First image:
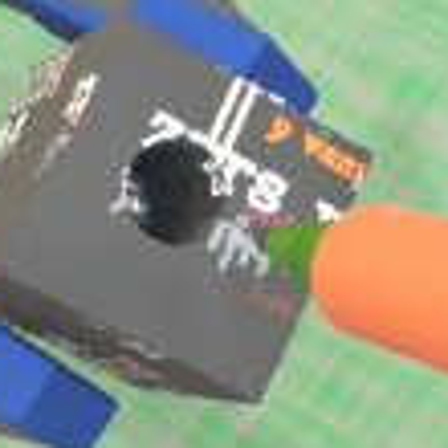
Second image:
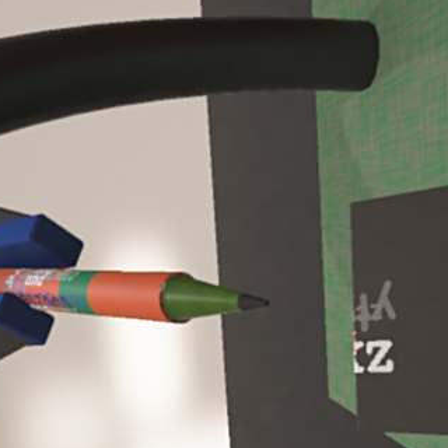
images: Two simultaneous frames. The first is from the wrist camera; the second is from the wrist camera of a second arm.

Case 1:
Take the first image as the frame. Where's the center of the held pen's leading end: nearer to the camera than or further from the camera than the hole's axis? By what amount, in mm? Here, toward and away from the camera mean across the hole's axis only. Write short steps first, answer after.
The first image: leading end at (255, 236), hole at (177, 191)
The second image: leading end at (267, 303), hole at (391, 326)
Let g be the gap along the axis, d the offset away from the first image's camera, and s the offset downward in the first image
s ≈ 4.1 mm
In the first image it looks 4.2 mm out along the axis: 0.31 g + 0.95 d - 0.05 s = 4.2
In the second image it looks 15.1 mm out along the axis: 0.92 g - 0.3 d - 0.26 s = 15.1
Solving: g = 17.2 mm, d = -1.0 mm
=> Nearer, 1.0 mm
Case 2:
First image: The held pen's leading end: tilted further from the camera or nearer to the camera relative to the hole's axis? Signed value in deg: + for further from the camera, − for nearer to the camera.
-1
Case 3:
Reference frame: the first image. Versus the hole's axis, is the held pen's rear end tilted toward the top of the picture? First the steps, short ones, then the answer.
Leading end at (255, 236)
20 mm back along its center line: (398, 279)
If it were straight, that would be at (381, 217)
The difference has a component of 64.4 px toward the bottom of the picture
At about 18.54 px/mm, that's 64.4 / 18.54 = 3.5 mm
Its rear end leans asin(3.5 / 20) = 10° that way, so its leading end points toward the top of the picture
=> No
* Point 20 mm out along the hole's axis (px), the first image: (272, 167)
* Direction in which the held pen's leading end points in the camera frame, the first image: [-0.37, -0.25, 0.90]
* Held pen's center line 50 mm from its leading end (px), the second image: (61, 290)
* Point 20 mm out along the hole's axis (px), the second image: (242, 334)
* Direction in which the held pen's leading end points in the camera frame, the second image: [0.77, 0.05, -0.64]
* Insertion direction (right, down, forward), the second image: [0.84, -0.07, -0.53]
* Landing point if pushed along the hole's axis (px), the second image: (396, 292)
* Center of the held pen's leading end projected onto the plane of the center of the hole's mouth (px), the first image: (175, 248)
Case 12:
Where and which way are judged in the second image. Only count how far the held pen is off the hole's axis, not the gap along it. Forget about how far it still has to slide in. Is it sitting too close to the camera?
No
